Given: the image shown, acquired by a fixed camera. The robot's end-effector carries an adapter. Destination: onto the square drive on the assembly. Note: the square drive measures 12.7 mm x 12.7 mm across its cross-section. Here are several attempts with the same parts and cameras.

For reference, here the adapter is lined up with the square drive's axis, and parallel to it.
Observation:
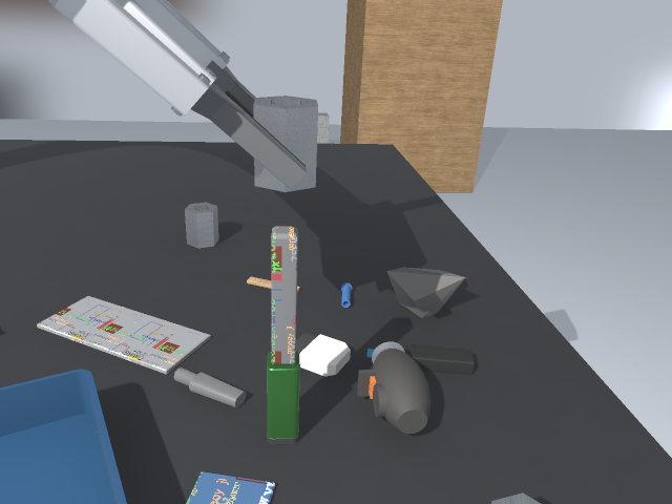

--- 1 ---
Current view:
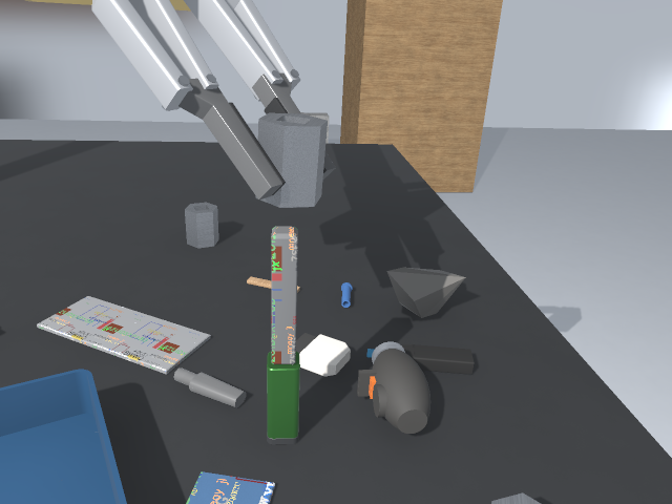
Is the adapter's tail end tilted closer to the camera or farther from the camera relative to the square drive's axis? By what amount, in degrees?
1° farther
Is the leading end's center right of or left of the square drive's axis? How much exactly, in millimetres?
2 mm right
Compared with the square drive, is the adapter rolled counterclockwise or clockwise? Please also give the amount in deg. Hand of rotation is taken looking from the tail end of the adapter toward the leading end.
15° clockwise
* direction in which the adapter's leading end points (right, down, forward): [-0.09, 0.91, 0.40]

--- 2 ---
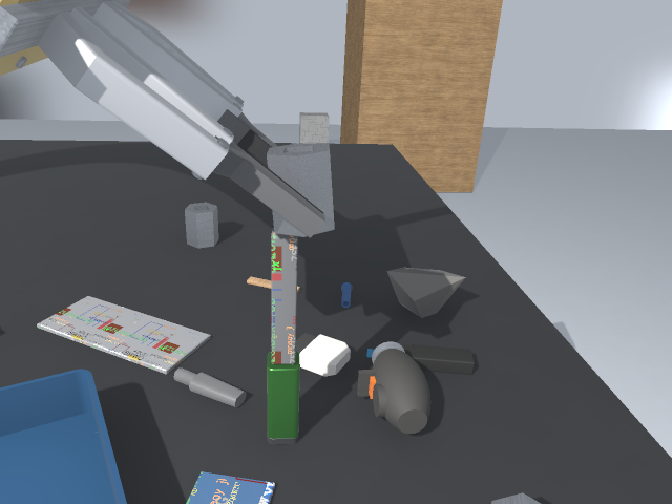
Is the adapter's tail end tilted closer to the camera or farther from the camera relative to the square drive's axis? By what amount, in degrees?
4° farther
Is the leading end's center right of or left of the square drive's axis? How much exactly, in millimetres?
10 mm right
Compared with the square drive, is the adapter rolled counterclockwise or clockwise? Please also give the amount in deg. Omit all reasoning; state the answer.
3° clockwise
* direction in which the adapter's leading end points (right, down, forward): [0.06, 0.93, 0.36]

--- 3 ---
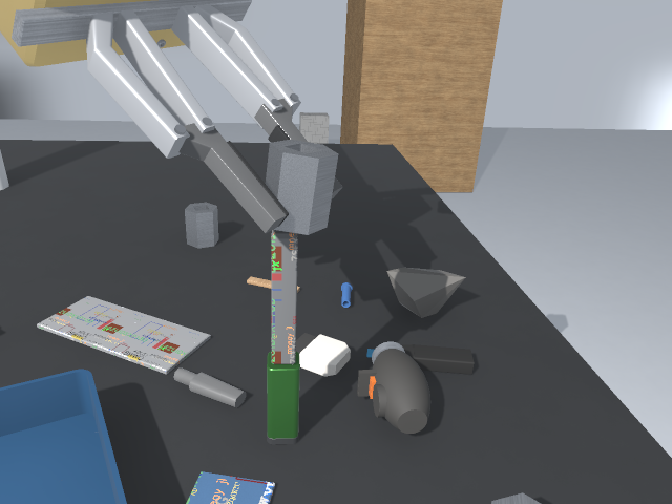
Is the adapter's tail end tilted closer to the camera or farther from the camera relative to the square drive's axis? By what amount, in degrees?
1° farther
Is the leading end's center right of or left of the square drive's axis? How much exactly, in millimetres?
4 mm right
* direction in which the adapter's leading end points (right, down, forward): [-0.15, 0.91, 0.40]

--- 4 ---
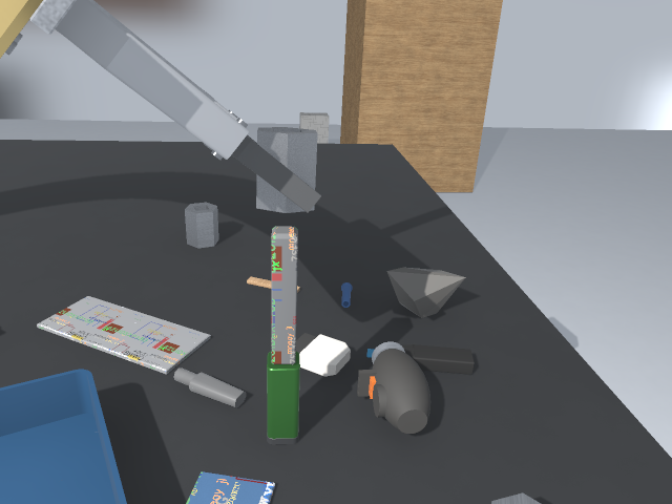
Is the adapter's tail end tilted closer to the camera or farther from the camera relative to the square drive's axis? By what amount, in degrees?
8° farther
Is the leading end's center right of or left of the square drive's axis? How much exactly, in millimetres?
0 mm
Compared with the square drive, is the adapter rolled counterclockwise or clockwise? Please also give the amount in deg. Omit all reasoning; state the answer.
1° counterclockwise
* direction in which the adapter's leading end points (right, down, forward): [-0.06, 0.95, 0.30]
